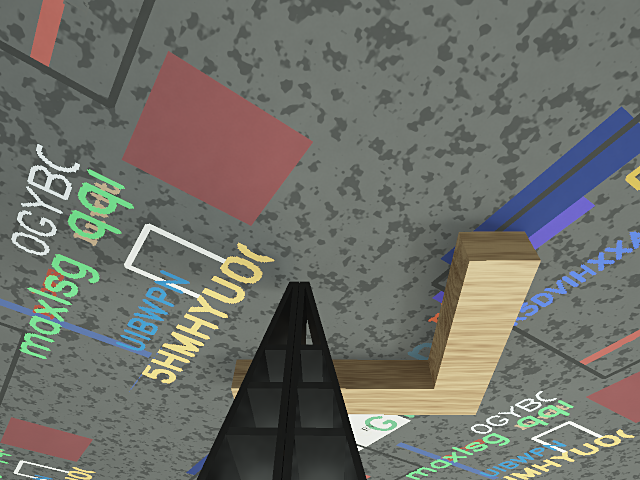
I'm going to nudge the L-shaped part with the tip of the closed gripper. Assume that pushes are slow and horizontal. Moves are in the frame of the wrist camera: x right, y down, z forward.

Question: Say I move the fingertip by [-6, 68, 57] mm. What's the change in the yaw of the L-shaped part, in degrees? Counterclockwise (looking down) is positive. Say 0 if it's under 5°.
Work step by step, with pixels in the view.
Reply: The push goes from [300, 298] to [293, 425].
In the view, it goes mostly down.
The center of mass is at [398, 362]. Projected to the push's height, it's at [399, 367].
The push's line passes left of the center of mass.
Pushing down, left of the center of mass, turns it counterclockwise.
Answer: 35
